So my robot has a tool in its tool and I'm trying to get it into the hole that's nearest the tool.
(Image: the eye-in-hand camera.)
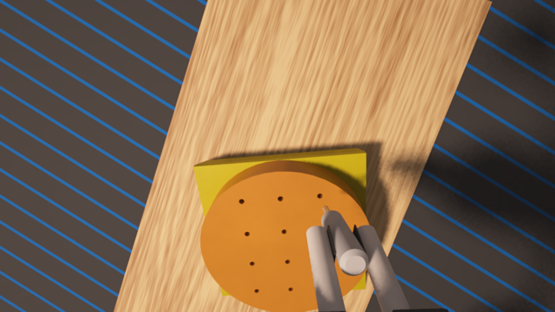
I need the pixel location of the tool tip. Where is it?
[324, 205]

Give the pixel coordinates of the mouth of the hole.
[320, 196]

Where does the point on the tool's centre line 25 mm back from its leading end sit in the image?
[332, 220]

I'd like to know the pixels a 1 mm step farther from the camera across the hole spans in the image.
1.2

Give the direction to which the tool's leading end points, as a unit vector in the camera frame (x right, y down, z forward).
[-0.04, -0.18, 0.98]

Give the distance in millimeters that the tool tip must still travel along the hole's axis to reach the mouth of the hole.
22 mm

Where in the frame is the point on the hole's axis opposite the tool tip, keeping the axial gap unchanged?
[323, 212]

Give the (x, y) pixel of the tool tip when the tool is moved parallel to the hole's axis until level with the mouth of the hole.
[320, 189]

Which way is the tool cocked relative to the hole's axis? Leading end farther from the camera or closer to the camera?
Farther

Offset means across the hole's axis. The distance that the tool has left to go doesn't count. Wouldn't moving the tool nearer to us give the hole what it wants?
No

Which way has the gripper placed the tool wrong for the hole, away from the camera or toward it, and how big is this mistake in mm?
Toward the camera, 5 mm.

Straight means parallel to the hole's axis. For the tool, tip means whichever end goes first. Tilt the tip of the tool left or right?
Right
